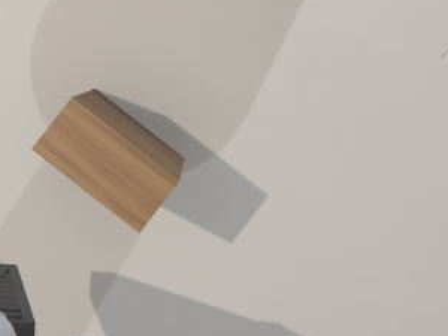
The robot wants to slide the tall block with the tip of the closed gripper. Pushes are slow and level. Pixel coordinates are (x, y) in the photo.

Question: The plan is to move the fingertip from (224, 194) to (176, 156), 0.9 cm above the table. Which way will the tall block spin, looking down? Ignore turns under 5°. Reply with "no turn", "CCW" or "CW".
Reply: CCW
